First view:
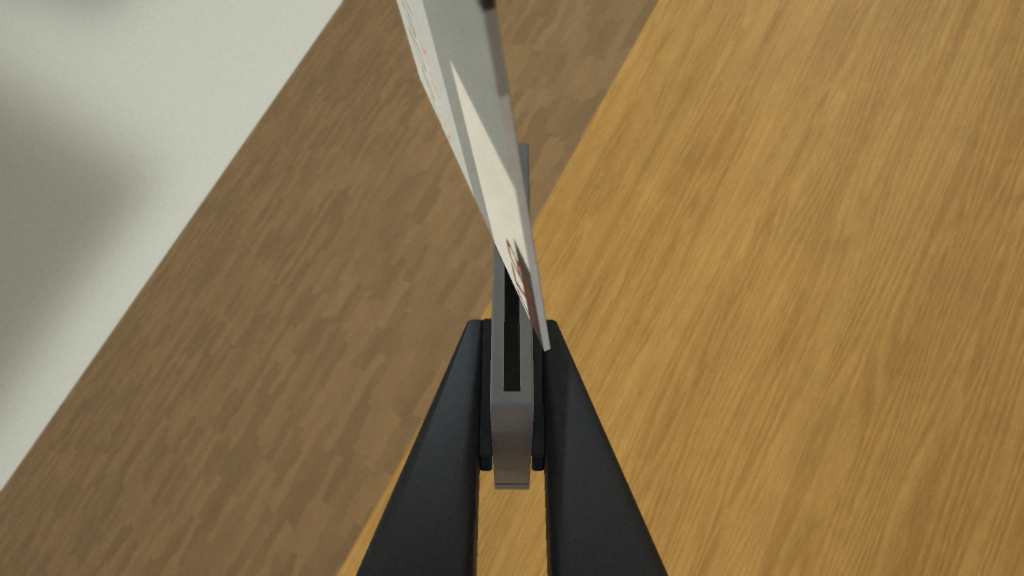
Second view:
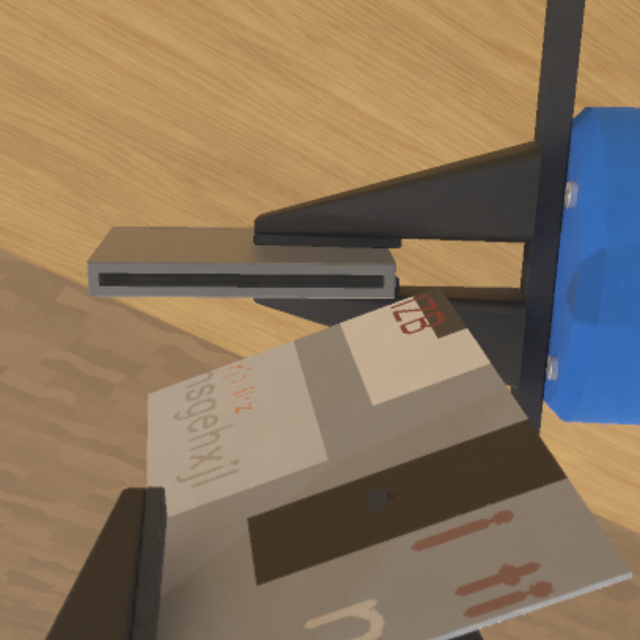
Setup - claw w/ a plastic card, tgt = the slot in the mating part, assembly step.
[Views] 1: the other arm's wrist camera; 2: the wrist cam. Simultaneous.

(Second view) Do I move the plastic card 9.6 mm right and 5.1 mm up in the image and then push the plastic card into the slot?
No. That move goes the wrong way. Tilt the plastic card's back end 5 degrees left and 7 degrees up in the image, pivoting on its tip. Twist it 21 degrees clockwise, as seen from its back end. Shift the plastic card 9.6 mm left and 5.1 mm up in the image. Then slide it straight in.
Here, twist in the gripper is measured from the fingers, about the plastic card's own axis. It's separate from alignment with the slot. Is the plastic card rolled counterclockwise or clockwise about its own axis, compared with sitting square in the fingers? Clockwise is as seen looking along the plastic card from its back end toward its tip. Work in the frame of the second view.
counterclockwise
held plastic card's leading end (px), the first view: (476, 196)
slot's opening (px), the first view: (512, 255)
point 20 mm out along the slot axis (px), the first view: (512, 177)
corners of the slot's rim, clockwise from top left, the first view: (505, 149), (518, 149), (520, 391), (503, 391)
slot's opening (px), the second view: (241, 280)
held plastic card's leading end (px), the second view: (292, 342)
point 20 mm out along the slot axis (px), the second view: (238, 305)
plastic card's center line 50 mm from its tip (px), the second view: (333, 486)
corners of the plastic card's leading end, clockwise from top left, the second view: (155, 391), (431, 289), (432, 293), (157, 395)
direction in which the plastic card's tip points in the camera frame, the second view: [-0.07, -0.46, 0.88]
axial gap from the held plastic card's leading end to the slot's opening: 25.8 mm
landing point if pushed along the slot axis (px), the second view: (289, 306)
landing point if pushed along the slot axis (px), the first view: (482, 297)
